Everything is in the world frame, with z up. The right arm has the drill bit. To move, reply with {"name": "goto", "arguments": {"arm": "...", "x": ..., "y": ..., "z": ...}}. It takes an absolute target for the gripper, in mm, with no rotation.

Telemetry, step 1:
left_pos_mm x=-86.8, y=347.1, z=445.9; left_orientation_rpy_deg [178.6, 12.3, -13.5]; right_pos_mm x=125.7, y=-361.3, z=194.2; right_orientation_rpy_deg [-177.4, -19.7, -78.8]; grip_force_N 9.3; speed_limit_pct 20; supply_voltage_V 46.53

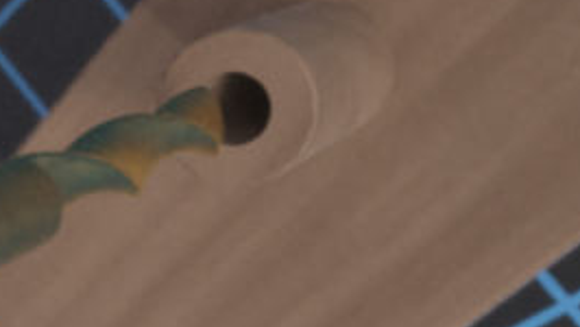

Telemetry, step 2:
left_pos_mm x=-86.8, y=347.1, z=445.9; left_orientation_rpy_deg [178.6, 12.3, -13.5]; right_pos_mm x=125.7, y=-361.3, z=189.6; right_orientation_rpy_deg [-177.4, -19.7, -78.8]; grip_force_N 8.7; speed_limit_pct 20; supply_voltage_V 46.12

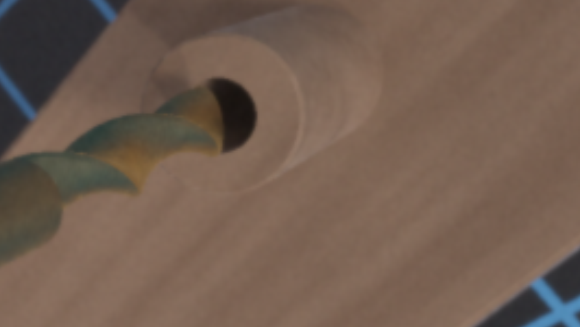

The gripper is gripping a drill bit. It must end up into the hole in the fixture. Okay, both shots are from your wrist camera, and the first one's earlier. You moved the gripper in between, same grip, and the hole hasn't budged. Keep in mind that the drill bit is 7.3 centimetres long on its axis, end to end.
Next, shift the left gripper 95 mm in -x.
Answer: {"name": "goto", "arguments": {"arm": "left", "x": -181.8, "y": 347.1, "z": 445.9}}
